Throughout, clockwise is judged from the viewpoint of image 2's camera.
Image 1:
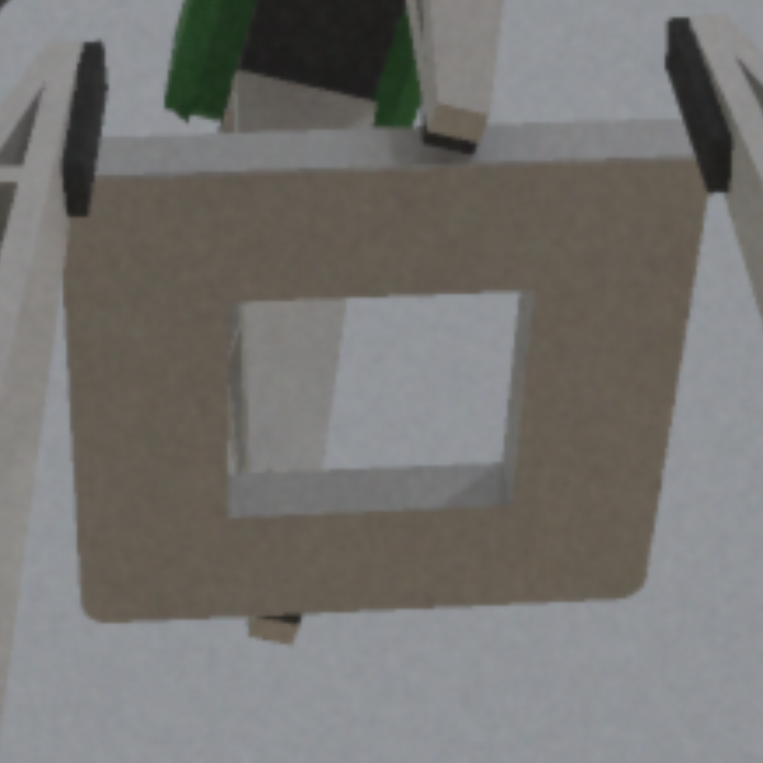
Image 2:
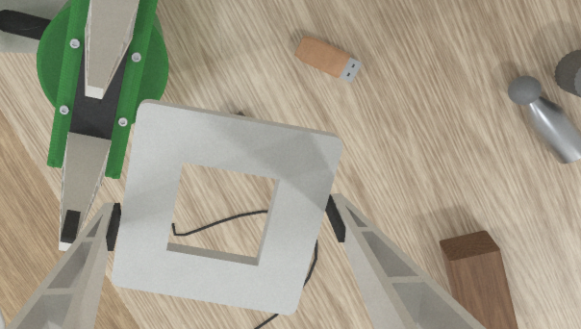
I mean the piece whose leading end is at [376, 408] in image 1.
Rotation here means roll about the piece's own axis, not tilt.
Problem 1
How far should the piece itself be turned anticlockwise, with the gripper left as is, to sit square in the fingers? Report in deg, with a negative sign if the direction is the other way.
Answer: 13.2
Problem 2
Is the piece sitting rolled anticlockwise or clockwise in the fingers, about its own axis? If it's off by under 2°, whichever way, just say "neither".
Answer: Clockwise
